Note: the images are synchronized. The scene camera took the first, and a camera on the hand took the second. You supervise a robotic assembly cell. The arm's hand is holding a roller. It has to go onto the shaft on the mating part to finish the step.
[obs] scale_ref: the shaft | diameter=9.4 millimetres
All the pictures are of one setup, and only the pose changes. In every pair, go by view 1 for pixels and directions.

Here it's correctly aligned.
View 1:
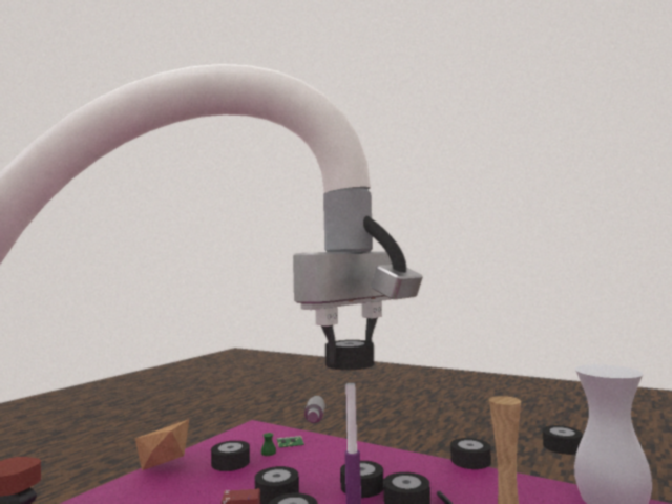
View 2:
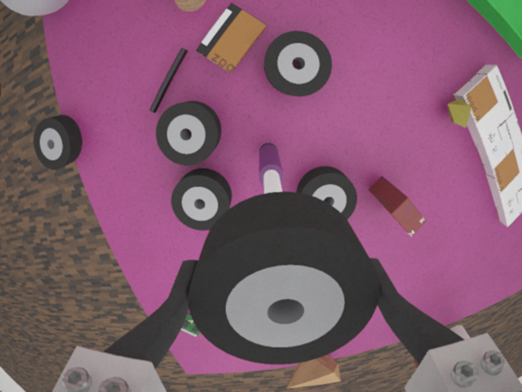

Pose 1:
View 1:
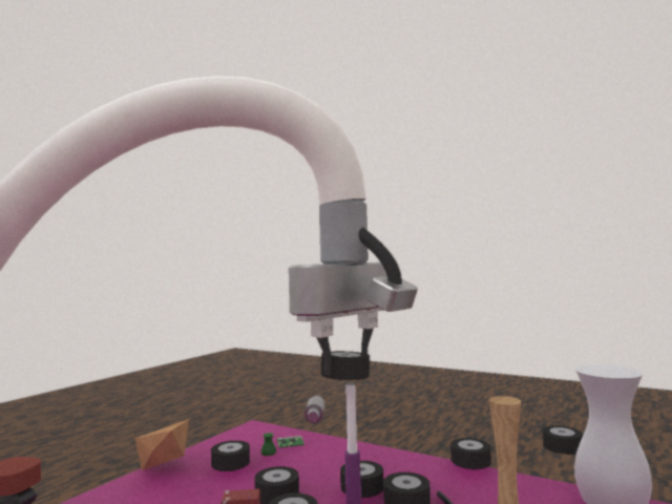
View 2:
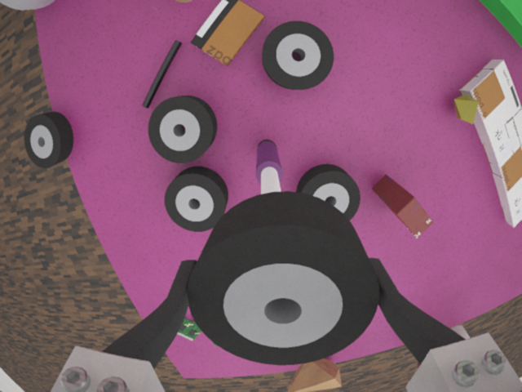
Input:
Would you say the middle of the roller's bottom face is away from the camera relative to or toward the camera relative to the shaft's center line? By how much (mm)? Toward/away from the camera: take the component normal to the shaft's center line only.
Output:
away, 1.6 mm
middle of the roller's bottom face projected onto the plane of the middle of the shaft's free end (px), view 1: (345,384)
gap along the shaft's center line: 8.8 mm

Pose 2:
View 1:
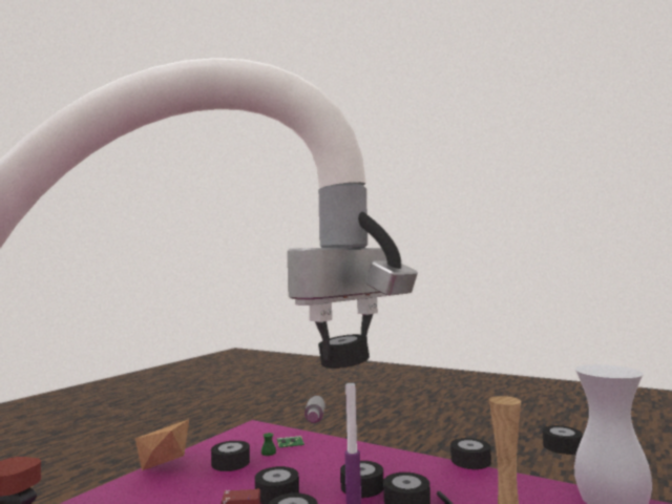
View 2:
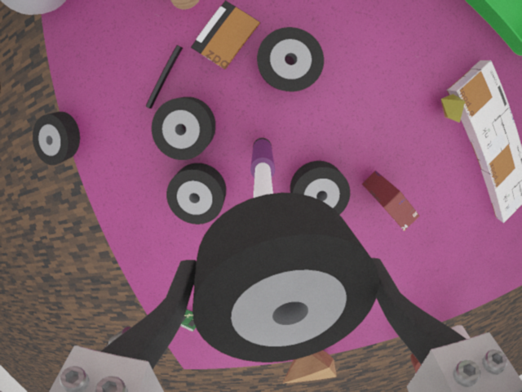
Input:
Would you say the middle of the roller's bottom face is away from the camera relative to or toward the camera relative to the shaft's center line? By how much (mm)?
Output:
toward, 1.2 mm
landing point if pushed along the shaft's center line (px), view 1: (346,384)
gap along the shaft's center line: 24.3 mm
